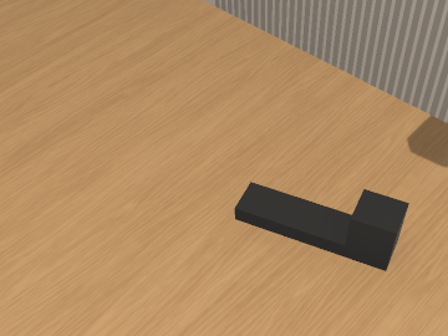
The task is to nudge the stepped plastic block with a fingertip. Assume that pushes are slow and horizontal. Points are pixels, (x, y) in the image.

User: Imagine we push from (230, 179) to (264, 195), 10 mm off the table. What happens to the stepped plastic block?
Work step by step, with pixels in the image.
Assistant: In the image, it goes mostly right.
The center of mass is at (338, 224). Projected to the push's height, it's at (337, 230).
The push's line passes through the center of mass.
Pushing right, through the center of mass, slides it with almost no turn.
Answer: It slides along with almost no turn.
